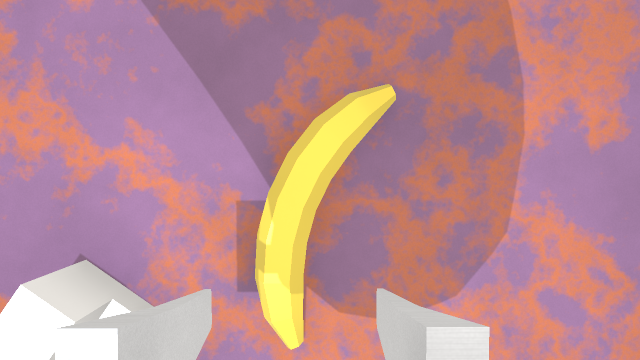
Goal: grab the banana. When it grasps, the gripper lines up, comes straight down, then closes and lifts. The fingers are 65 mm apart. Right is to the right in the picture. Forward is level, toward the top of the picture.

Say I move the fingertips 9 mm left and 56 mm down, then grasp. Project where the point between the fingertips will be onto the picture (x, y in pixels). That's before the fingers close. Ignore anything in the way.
(285, 268)

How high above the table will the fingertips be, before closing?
6 mm

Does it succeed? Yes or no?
Yes

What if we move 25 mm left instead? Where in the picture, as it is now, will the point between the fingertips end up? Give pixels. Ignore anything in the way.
(230, 307)

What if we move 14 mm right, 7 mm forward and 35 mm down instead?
(327, 265)
